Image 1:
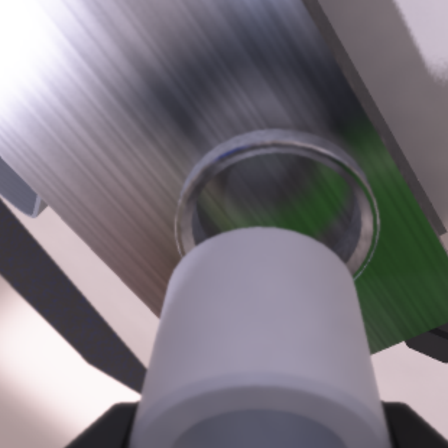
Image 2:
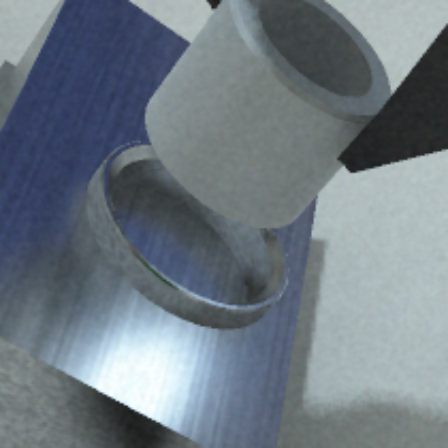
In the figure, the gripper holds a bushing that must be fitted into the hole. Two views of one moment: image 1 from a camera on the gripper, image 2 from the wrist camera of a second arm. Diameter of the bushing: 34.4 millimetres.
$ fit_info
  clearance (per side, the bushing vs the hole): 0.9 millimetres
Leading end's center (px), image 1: x=261, y=304
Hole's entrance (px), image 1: x=276, y=234
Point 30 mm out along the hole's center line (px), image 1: x=282, y=344
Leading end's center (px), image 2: x=227, y=156
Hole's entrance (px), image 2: x=199, y=223
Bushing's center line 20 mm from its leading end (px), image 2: x=285, y=84
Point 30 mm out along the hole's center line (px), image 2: x=285, y=123
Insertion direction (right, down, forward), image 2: [-0.64, 0.54, 0.54]
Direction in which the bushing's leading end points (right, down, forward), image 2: [-0.63, 0.54, 0.55]
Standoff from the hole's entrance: 17.5 mm
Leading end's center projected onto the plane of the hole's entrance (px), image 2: x=179, y=214
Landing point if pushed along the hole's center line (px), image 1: x=261, y=247
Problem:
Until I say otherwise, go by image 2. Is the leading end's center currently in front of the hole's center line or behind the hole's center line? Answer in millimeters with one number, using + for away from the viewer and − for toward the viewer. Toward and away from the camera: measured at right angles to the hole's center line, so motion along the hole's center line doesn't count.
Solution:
-2.1
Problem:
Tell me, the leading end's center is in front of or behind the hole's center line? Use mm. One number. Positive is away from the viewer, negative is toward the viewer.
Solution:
-2.1
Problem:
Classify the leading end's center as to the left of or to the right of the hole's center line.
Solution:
Left
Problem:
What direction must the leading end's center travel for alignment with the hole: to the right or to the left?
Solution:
Right
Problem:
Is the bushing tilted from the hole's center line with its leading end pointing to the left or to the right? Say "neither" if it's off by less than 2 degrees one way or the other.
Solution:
neither
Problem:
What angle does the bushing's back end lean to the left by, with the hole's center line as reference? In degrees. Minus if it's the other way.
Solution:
1
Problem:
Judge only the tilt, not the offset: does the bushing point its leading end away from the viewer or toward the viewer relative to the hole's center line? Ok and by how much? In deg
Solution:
1 degree away
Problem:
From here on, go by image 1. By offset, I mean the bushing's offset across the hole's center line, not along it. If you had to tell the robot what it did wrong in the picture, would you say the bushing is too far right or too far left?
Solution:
I'd say it's too far left.
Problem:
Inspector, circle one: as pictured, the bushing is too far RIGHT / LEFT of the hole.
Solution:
Left
